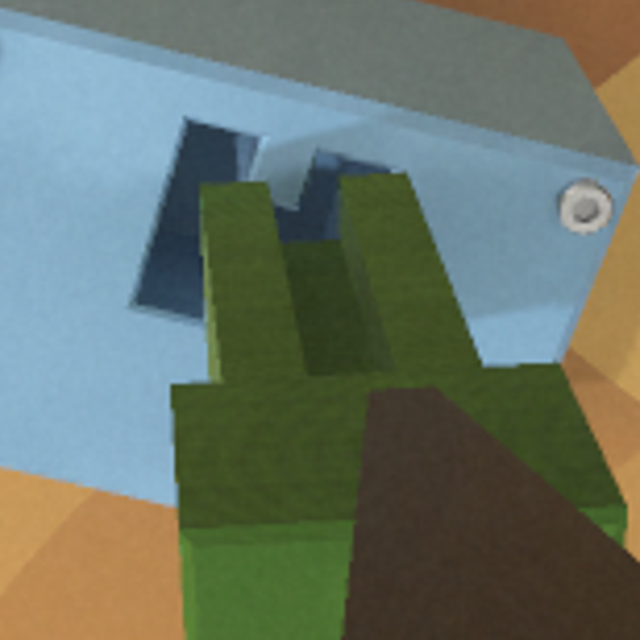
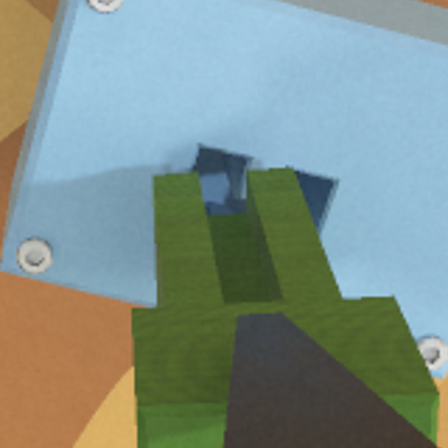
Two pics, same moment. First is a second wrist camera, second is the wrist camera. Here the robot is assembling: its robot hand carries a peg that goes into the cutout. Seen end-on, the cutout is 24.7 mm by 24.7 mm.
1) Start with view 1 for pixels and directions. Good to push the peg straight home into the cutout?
No. Twist the peg 18° clockwise, as seen from its back end. Shift the peg 4.6 mm to the left and 2.1 mm toward the viewer. Then push it straight in.
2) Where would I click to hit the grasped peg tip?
(305, 273)
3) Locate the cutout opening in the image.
(260, 240)
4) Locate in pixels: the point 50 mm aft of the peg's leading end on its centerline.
(350, 471)
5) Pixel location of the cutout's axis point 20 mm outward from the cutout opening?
(270, 311)
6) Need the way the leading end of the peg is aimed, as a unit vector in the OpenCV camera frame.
[0.02, -0.42, 0.91]
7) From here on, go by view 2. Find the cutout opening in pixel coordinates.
(246, 229)
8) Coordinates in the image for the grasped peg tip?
(223, 236)
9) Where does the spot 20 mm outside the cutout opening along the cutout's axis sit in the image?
(260, 270)
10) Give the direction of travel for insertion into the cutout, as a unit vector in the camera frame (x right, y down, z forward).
[0.03, -0.39, 0.92]
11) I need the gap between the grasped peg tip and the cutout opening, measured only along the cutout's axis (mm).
7.1 mm
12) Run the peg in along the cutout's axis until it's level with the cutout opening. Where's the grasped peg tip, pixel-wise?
(219, 222)
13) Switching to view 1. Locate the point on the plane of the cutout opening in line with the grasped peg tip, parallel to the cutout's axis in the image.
(301, 249)
